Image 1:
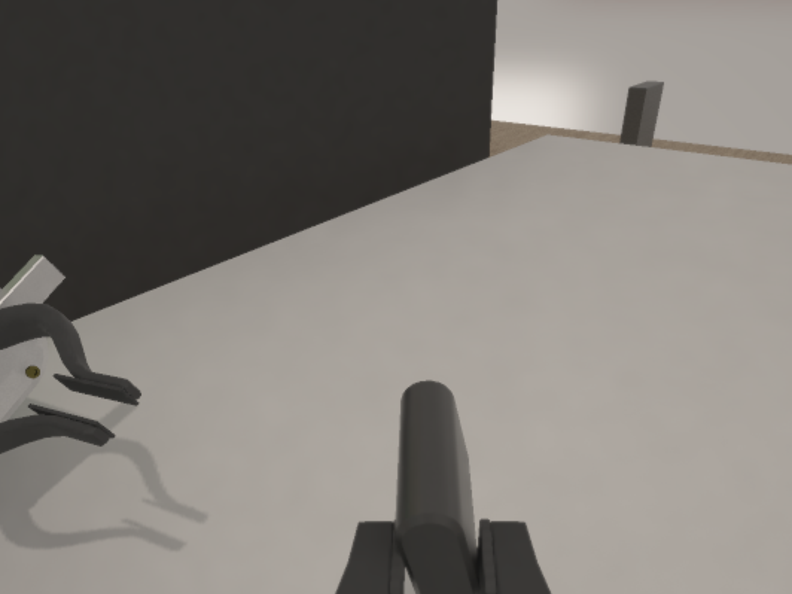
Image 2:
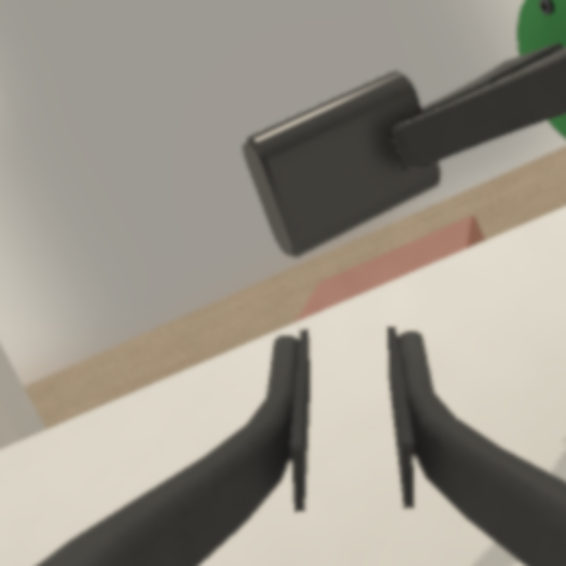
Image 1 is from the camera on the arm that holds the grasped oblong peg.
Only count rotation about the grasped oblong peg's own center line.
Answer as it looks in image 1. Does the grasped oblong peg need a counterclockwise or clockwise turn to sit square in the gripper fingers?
clockwise

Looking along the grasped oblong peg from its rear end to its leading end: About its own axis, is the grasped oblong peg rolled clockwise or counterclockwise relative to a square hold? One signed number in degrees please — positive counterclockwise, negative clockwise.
12
